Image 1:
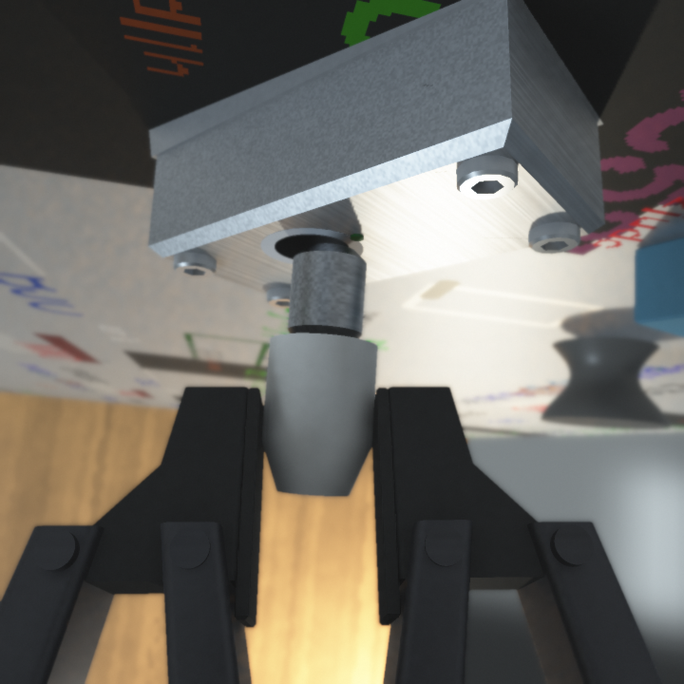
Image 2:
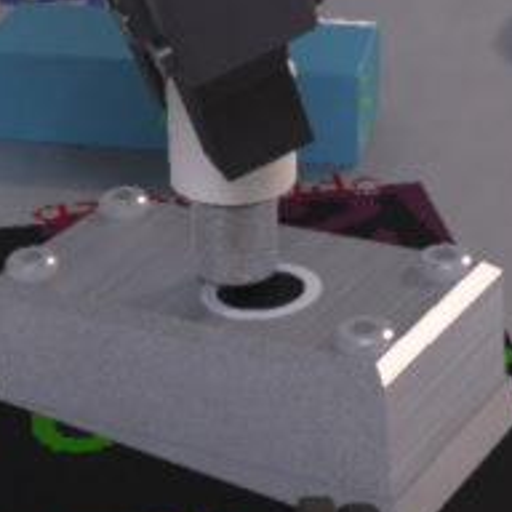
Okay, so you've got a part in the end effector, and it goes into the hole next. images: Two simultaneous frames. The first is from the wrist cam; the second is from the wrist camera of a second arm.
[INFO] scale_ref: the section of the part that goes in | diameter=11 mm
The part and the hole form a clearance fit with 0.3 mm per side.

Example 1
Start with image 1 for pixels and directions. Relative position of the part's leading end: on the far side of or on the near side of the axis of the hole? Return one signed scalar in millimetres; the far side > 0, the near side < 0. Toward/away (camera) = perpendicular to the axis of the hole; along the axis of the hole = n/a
-2.4
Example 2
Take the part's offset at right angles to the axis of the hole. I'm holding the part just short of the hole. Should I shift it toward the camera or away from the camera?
I should shift it away from the camera.
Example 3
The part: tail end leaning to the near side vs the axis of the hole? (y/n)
no
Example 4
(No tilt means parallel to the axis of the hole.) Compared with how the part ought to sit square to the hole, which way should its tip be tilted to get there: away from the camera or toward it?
Away from the camera
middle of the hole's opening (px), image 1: x=312, y=248
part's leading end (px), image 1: x=330, y=251
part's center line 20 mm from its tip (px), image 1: x=321, y=384
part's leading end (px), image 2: x=235, y=276
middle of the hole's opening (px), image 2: x=260, y=290
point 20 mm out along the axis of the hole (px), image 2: x=247, y=147
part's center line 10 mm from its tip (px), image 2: x=233, y=206
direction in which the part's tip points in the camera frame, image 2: [0.03, 0.89, 0.45]
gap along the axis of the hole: 1.4 mm
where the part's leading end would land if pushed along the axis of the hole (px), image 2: x=236, y=285
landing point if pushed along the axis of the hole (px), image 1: x=331, y=243
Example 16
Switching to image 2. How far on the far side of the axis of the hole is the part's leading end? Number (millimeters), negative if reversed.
2.1
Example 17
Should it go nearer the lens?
Yes
